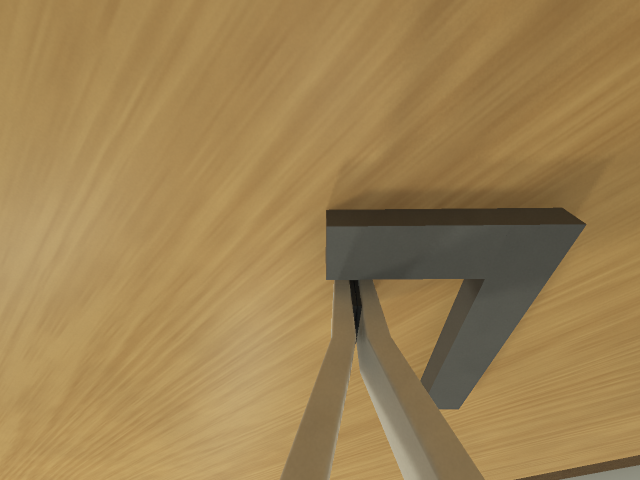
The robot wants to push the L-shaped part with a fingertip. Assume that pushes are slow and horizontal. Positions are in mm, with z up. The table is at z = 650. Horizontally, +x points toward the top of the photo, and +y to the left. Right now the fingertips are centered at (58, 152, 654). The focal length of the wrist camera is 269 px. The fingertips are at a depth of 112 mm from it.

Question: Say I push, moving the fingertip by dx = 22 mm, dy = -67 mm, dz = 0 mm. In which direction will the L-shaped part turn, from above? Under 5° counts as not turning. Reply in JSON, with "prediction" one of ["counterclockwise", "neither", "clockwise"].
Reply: {"prediction": "clockwise"}
